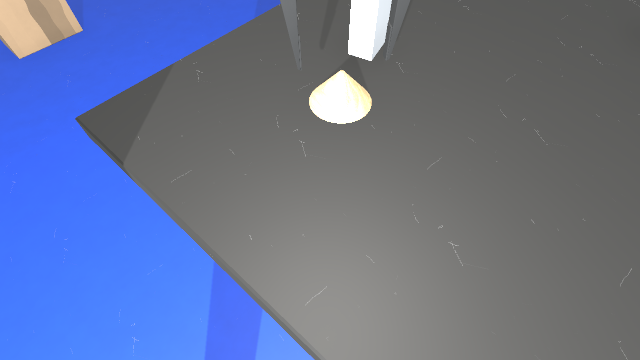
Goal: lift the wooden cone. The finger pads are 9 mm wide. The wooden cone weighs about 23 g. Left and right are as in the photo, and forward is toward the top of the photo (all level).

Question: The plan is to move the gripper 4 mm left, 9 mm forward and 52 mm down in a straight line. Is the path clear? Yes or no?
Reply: No
